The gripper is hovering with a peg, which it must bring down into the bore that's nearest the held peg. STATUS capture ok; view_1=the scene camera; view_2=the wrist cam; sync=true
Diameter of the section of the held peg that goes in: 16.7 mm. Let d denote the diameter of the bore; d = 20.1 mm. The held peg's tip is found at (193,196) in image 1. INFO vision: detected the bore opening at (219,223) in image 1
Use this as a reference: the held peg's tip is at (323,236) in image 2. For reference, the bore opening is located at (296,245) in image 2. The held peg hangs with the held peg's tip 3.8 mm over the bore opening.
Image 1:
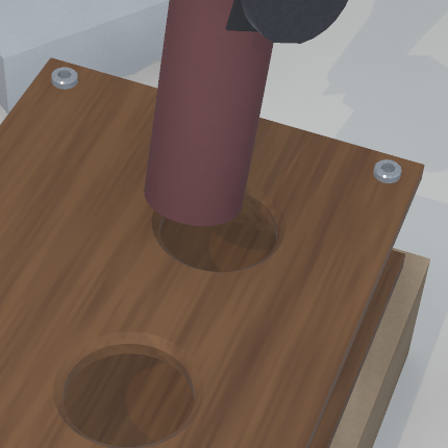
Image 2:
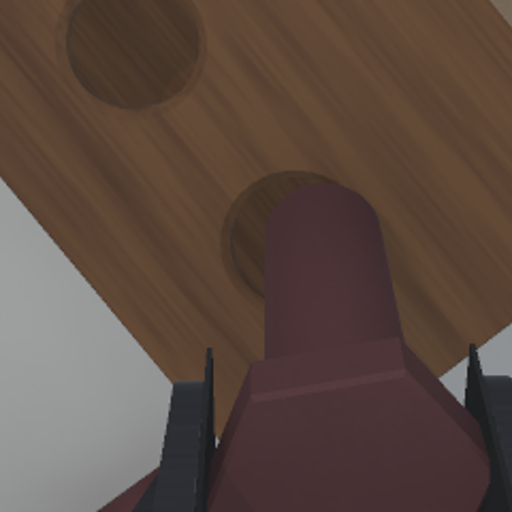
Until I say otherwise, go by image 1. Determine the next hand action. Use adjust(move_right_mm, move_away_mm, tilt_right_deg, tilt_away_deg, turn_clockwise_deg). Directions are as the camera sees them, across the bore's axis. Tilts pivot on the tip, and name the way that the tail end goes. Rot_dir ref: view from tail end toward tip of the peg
adjust(4.5, -2.1, -6, -10, 0)

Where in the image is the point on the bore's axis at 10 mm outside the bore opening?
(221,179)

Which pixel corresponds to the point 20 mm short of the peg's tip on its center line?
(210,92)

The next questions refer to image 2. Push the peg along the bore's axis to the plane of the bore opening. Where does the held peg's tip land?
(324,228)

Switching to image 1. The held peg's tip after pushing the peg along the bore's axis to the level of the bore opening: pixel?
(193,213)
